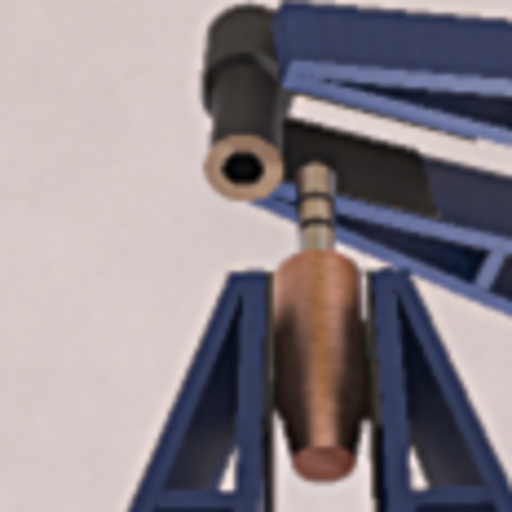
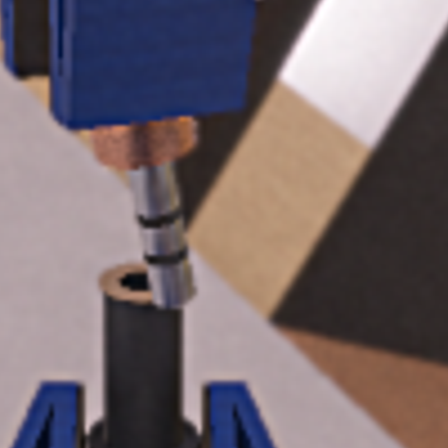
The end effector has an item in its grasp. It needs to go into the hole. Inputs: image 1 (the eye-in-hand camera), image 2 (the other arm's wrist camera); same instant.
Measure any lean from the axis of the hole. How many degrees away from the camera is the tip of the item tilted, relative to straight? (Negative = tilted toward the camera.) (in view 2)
4.7°

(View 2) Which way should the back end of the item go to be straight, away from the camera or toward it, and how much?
Away from the camera, 4.7 degrees.

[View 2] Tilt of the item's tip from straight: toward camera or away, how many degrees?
Away, 4.7°

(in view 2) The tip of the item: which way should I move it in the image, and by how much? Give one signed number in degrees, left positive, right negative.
10.0°

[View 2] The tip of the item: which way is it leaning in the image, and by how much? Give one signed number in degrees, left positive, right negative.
-10.0°

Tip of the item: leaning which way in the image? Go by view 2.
Right

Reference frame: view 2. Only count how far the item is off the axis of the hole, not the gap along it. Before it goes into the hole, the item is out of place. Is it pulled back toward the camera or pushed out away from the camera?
Pulled back

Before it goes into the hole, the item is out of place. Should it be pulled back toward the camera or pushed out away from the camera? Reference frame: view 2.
Pushed out

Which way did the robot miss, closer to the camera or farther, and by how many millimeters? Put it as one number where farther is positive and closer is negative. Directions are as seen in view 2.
-6 mm

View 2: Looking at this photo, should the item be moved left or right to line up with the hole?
It should be moved left.

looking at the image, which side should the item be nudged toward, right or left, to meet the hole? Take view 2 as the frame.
left
